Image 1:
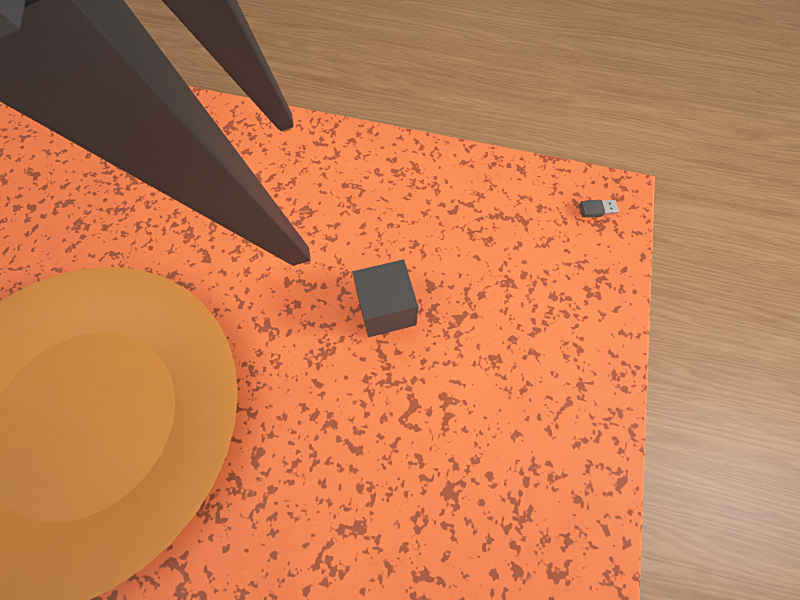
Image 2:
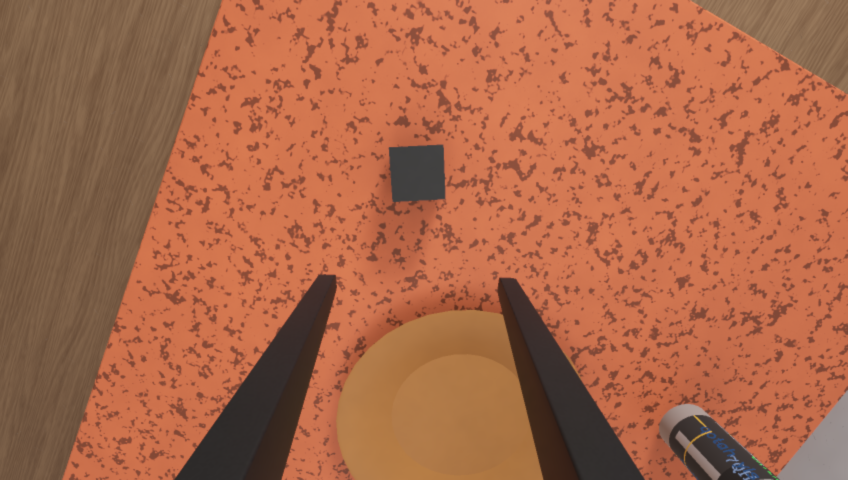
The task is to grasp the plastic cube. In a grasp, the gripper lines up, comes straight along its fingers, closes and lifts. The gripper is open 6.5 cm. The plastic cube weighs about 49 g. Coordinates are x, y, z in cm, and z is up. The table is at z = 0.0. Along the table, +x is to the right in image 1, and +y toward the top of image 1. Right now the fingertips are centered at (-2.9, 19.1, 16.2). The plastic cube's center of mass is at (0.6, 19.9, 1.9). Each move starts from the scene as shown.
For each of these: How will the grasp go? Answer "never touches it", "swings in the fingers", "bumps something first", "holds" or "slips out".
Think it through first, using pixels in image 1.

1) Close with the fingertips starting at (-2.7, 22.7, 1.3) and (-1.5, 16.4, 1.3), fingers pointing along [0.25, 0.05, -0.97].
Open fingertips: (343, 268) and (355, 348)
Their height above the table: 1.3 cm
Way in: clear.
Between the pads: nothing. They close 0.3 cm to the side of it.
Answer: never touches it

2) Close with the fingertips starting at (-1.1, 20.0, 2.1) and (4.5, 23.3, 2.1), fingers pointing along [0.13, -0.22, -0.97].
Open fingertips: (361, 297) and (437, 257)
Their height above the table: 2.1 cm
Way in: a finger hits the plastic cube at (354, 279).
Answer: bumps something first

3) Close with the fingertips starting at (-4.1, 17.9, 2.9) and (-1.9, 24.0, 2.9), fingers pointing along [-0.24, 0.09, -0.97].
Open fingertips: (316, 321) and (351, 244)
Their height above the table: 2.9 cm
Way in: clear.
Between the pads: nothing. They close 0.5 cm to the side of it.
Answer: never touches it

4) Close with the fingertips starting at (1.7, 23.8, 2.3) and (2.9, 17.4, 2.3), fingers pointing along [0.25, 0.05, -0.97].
Open fingertips: (400, 249) and (417, 329)
Their height above the table: 2.3 cm
Way in: clear.
The fingers overlap it by 1.7 cm from their tips.
Width at the pads: 3.8 cm
Once gripped, the pads press on it head-on.
Weight: about 49 g
Center of mass: (385, 299)
The pads can hold that.
Answer: holds

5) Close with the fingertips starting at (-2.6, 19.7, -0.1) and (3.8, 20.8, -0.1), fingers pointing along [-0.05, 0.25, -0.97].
Open fingertips: (343, 312) and (426, 298)
Their height above the table: -0.1 cm
Way in: a finger hits the table at (433, 301).
Answer: bumps something first

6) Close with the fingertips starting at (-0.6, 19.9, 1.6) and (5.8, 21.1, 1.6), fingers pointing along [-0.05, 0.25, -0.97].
Open fingertips: (368, 300) and (454, 286)
Their height above the table: 1.6 cm
Way in: a finger hits the plastic cube at (361, 301).
Answer: bumps something first
